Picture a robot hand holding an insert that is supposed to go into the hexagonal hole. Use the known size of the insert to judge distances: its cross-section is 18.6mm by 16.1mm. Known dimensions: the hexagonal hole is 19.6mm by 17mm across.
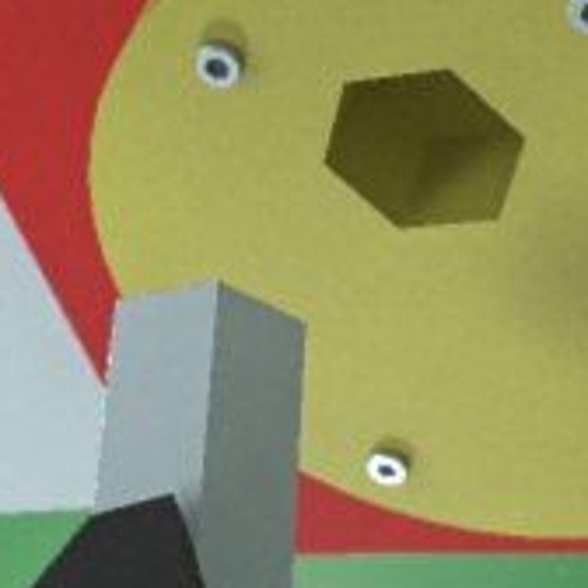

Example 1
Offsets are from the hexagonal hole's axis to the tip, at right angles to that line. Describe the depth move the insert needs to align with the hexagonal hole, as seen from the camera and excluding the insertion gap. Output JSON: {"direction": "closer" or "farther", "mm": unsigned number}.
{"direction": "closer", "mm": 7}

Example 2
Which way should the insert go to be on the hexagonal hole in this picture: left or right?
right

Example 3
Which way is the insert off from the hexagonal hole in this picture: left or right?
left

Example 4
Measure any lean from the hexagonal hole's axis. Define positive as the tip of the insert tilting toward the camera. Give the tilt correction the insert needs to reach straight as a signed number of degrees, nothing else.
-7.5

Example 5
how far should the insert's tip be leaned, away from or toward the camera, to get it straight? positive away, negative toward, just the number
+7.5°

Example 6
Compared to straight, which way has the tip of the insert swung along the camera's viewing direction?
Toward the camera

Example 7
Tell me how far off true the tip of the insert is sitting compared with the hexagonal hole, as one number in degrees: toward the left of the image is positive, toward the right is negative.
15.1°
